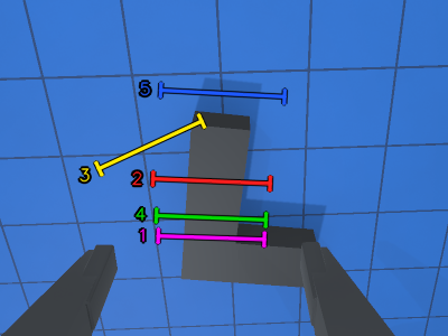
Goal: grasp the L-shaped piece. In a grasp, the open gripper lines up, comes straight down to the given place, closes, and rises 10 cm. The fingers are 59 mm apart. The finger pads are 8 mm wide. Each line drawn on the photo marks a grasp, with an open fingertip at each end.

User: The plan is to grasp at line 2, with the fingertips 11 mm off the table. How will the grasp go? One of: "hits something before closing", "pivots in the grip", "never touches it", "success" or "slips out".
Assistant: success
